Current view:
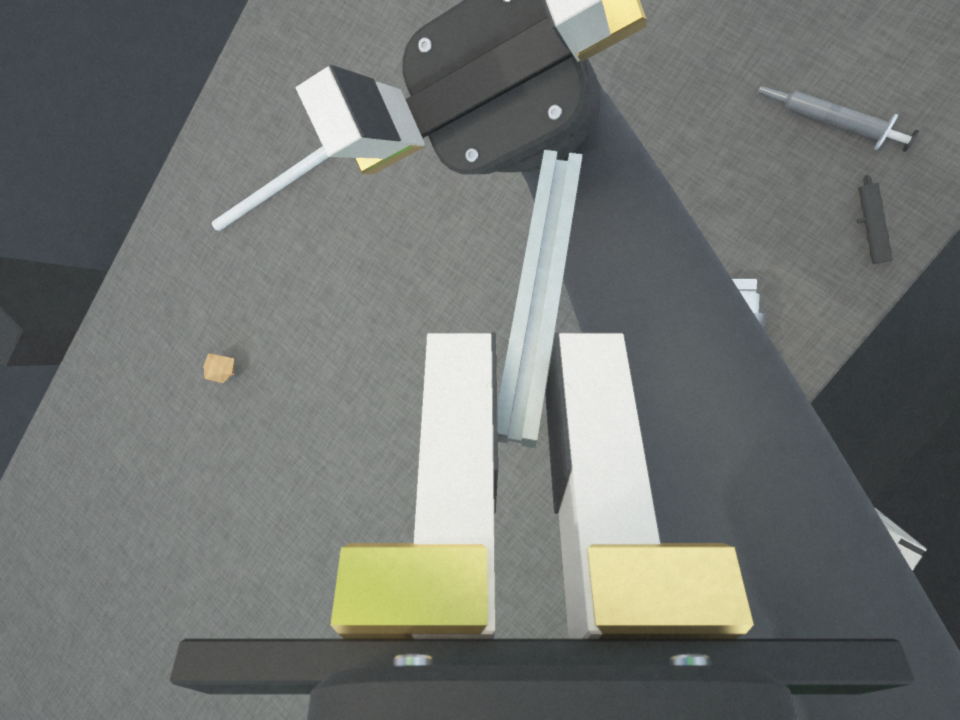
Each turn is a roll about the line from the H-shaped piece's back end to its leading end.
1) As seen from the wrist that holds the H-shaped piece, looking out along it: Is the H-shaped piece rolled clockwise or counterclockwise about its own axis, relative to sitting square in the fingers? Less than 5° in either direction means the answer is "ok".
ok
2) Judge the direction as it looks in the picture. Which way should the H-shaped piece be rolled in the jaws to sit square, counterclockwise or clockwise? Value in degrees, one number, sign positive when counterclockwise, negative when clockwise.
-3
